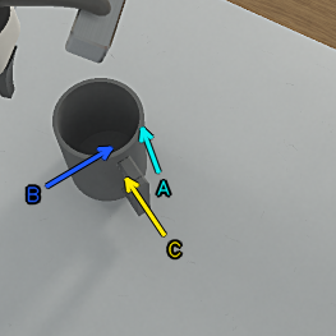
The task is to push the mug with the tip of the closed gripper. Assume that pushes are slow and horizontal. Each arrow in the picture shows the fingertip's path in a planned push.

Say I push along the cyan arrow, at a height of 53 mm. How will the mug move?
It slides, and turns counterclockwise by about 35° (seen from above).
